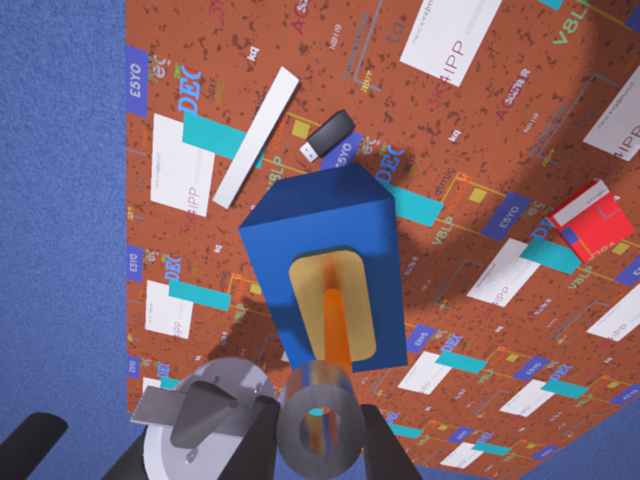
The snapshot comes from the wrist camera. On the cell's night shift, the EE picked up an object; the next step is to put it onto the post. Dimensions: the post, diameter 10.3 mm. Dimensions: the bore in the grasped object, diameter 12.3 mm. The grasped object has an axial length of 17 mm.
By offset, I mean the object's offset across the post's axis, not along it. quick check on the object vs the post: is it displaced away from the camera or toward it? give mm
away from the camera, 2 mm
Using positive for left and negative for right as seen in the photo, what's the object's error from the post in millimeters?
+7 mm
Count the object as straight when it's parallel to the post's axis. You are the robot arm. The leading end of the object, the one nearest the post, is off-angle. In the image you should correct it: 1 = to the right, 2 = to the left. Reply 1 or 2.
1
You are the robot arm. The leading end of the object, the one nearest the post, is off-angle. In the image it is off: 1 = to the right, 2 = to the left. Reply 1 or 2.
2
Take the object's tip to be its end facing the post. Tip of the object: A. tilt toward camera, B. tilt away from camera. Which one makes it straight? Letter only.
A
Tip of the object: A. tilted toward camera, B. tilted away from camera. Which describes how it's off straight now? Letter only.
B
